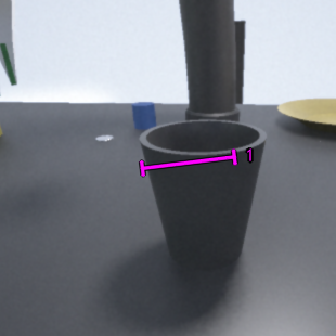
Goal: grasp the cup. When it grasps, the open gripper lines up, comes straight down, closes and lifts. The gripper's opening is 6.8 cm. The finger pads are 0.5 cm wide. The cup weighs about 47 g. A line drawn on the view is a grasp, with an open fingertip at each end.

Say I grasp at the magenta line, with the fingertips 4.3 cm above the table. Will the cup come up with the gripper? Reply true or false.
false
